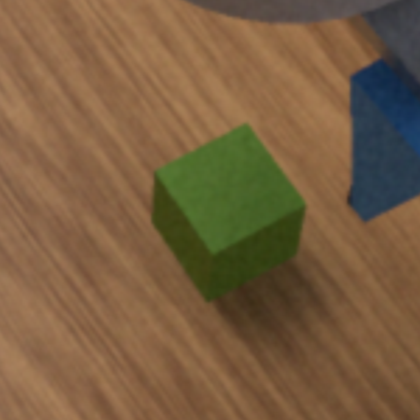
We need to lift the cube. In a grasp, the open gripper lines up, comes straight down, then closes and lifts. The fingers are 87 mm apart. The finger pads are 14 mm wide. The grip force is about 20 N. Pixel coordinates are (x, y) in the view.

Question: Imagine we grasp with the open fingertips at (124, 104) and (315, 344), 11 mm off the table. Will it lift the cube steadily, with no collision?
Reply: Yes.
